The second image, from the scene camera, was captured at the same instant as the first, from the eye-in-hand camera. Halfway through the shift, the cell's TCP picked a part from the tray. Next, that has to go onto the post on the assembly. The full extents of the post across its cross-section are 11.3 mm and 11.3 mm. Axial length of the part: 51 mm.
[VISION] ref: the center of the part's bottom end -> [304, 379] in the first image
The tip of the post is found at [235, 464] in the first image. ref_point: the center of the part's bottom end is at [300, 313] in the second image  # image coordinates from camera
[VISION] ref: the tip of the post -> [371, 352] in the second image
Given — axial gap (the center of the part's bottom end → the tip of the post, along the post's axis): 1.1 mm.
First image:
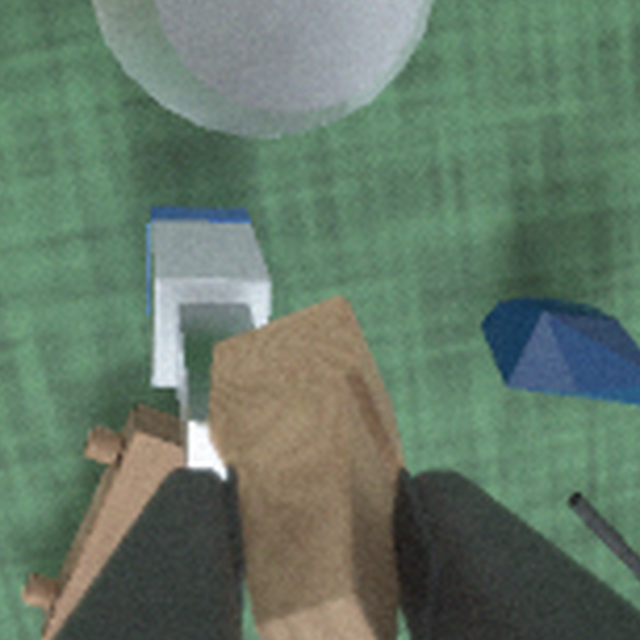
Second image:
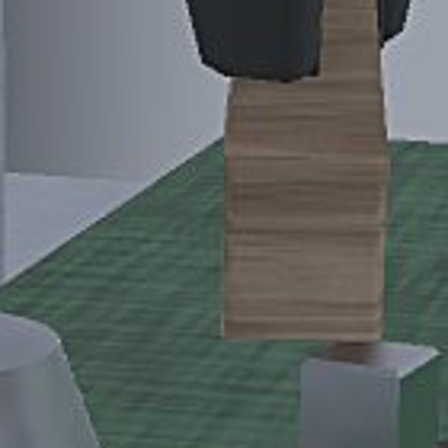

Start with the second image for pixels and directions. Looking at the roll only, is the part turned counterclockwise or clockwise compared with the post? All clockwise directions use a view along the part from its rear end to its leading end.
counterclockwise
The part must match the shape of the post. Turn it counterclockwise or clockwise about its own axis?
clockwise
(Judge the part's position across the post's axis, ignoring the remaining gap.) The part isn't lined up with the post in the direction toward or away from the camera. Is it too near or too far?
Too far
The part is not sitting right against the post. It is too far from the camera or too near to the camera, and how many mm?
Too far from the camera, by 11.9 mm.
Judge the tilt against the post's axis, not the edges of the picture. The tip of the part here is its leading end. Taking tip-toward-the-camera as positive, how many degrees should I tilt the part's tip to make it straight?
7 degrees
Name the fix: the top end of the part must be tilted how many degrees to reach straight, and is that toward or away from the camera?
7 degrees away from the camera
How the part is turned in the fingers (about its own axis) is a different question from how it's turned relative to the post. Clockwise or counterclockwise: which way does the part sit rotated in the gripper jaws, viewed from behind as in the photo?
Counterclockwise
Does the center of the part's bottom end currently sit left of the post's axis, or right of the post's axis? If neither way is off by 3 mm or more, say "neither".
left
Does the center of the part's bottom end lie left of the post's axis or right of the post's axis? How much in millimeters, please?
left, 7.8 mm
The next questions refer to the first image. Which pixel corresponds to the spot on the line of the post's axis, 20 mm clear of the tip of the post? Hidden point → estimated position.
[251, 549]
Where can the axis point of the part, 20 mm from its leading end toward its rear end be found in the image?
[311, 464]
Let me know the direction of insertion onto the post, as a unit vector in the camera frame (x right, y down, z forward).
[-0.09, -0.42, 0.90]
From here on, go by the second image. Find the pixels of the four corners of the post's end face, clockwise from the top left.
[309, 358], [348, 336], [432, 347], [396, 369]
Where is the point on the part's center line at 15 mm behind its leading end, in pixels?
[304, 185]
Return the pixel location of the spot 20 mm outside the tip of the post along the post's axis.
[376, 169]
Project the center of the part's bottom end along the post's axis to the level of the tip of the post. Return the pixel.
[300, 323]
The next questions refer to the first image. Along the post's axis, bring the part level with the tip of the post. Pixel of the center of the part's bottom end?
[303, 375]
